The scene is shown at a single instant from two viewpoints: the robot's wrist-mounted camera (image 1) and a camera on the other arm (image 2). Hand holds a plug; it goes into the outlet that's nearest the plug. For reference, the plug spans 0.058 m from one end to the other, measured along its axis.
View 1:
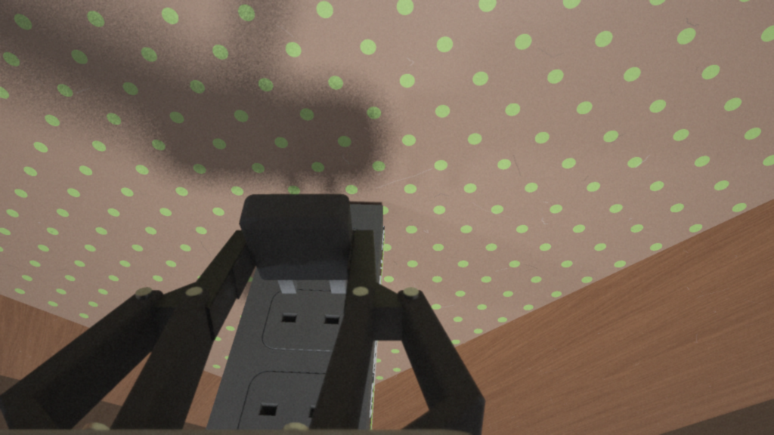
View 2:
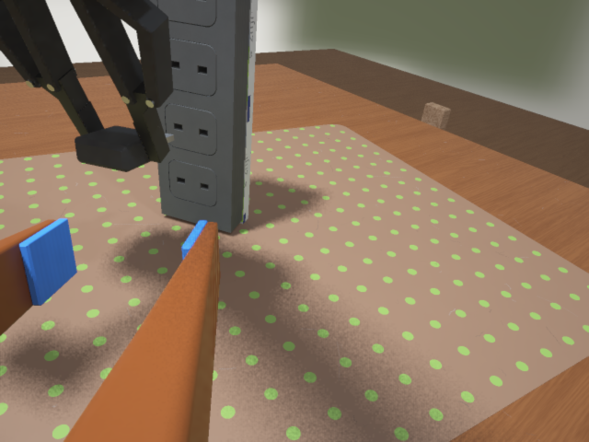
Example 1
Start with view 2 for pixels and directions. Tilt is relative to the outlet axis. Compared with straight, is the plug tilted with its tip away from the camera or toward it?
It's tilted with its tip away from the camera.
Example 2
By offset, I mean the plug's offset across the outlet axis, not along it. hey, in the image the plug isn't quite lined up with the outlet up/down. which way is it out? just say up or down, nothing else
up
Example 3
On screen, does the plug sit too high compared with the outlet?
Yes
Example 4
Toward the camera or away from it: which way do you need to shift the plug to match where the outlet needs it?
Toward
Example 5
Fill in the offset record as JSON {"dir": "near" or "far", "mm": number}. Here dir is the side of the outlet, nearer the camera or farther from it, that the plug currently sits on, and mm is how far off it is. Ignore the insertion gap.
{"dir": "far", "mm": 2}
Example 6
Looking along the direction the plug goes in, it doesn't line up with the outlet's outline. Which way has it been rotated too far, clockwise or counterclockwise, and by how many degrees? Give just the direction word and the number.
counterclockwise 2.7
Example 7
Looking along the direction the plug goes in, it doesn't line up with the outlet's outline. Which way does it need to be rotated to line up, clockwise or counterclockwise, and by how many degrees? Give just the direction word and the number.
clockwise 2.7
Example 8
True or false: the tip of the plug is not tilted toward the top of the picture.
True
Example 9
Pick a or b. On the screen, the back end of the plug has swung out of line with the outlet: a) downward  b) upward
b
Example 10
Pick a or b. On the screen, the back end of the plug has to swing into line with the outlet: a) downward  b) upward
a
